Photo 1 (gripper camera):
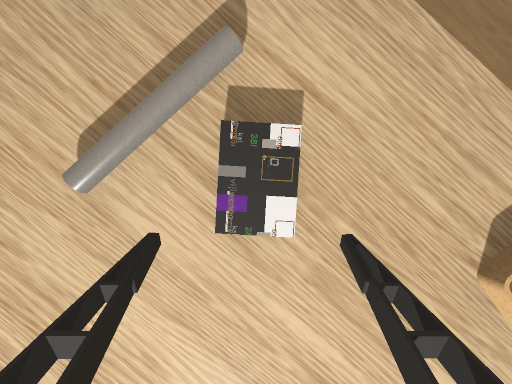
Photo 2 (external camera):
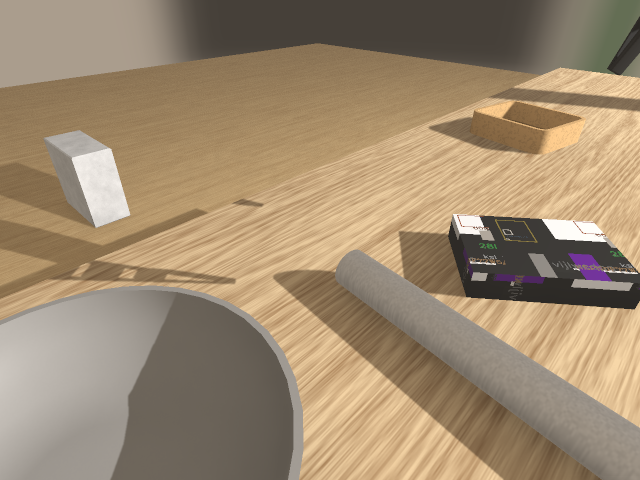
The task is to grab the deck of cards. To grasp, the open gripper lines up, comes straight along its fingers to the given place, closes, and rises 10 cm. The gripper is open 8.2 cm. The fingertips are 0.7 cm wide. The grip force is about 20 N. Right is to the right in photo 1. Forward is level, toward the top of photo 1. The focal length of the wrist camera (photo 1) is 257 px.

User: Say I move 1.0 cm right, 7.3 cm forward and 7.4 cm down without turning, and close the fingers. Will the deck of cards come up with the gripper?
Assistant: No.
